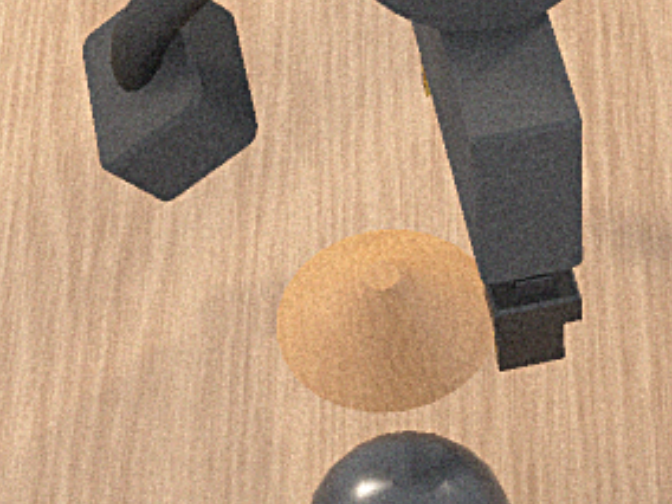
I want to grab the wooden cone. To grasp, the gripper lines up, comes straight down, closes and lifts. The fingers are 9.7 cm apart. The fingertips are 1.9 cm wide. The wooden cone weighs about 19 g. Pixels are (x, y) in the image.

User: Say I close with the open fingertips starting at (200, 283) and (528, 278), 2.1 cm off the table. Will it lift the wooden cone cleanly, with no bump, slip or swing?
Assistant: No
